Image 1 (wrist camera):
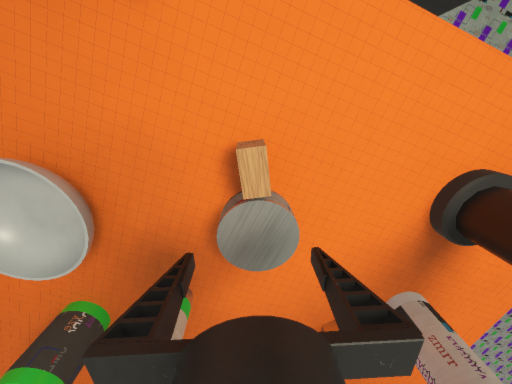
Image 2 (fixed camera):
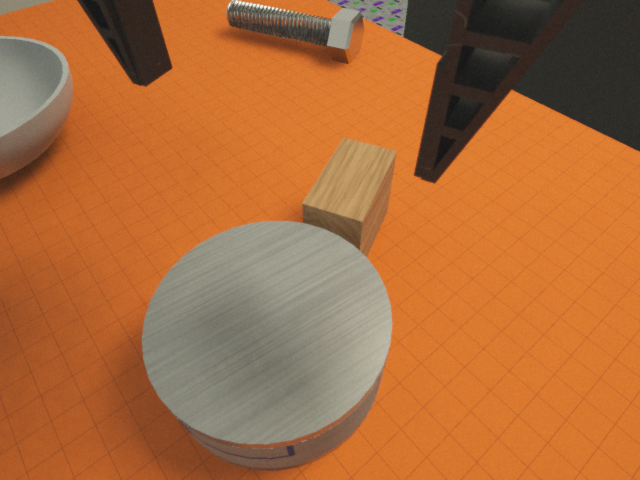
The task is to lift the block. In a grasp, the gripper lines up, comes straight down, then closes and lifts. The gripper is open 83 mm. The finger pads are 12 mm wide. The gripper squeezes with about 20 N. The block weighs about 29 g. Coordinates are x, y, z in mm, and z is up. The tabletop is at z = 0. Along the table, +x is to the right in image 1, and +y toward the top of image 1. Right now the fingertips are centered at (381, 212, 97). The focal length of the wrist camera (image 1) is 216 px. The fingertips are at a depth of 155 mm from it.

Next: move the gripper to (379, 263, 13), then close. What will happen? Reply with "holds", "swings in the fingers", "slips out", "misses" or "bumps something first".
holds

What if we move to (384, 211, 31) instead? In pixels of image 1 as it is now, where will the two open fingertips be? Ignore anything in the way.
(213, 216) and (296, 212)

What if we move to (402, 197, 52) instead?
(230, 240) and (318, 236)

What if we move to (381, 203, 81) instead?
(200, 255) and (304, 251)

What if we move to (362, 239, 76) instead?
(171, 211) and (282, 207)

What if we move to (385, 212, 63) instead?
(209, 233) and (305, 229)

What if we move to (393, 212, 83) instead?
(214, 247) and (320, 242)

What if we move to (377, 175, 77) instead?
(199, 279) and (295, 274)
